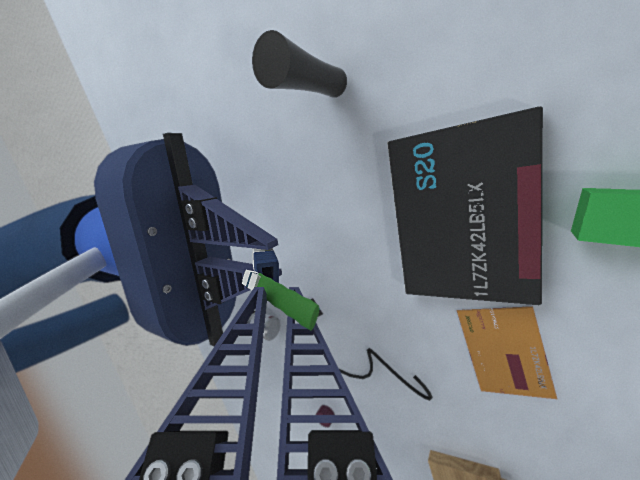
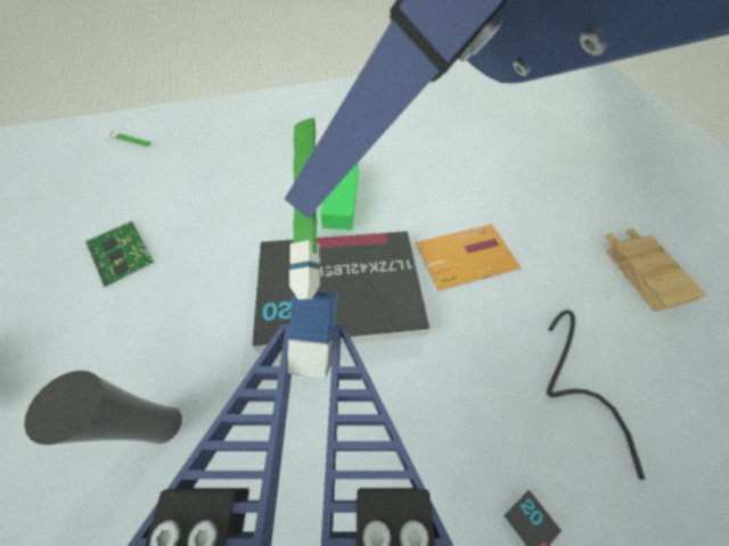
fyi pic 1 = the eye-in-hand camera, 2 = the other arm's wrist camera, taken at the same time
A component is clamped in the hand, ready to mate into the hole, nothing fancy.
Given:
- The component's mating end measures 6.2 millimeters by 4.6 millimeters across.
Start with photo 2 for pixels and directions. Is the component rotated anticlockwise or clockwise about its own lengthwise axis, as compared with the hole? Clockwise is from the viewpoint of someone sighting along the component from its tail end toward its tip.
clockwise
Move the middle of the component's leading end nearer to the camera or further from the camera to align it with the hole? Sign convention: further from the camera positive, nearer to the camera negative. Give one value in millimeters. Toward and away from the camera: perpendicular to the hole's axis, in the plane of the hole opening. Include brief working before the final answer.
Photo 2: tip at (304, 298), hole at (315, 293)
Photo 1: tip at (245, 275), hole at (268, 273)
Let g be the gap along the axis, d the offset away from photo 2's camera, and s the offset to the right in photo 2
s ≈ -2.9 mm
In photo 2 it looks -1.5 mm out along the axis: 0.97 g + 0.24 d = -1.5
In photo 1 it looks -9.4 mm across the axis (right is positive): 1.0 d = -9.4
Solving: g = 0.8 mm, d = -9.4 mm
Answer: 9.4
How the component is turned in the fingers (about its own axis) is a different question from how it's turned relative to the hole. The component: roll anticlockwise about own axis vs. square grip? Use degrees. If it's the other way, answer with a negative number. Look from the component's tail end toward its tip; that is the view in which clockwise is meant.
-22
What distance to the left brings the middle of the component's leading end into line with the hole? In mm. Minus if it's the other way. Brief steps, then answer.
Tip at (304, 298), hole at (315, 293)
Gap along the axis ≈ 0.8 mm
Pushed straight in, it lands at (304, 301)
Its miss has a component of 10.5 px to the left
Scale that way ≈ 3.61 px/mm
Offset = 10.5 / 3.61 = 2.9 mm
Answer: -2.9
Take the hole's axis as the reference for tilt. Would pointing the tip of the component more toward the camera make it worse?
Yes
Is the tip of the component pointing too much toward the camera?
Yes
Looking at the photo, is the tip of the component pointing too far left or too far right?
It's pointing too far right.
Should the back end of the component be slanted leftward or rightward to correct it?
It should be slanted rightward.
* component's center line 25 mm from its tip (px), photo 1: (271, 291)
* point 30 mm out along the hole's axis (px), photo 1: (279, 309)
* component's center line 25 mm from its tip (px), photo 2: (304, 209)
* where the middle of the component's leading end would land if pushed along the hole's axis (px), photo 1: (245, 274)
